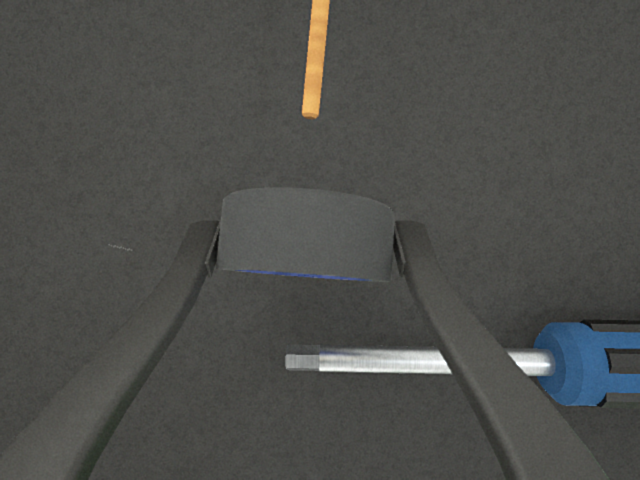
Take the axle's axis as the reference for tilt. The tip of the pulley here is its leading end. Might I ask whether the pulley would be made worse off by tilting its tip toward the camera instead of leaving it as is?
No
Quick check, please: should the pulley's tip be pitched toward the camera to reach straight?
Yes
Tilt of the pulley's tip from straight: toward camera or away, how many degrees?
Away, 9°
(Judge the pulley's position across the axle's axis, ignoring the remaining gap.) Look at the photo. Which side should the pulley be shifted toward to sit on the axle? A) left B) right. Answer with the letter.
A
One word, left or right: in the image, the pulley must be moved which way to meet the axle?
left
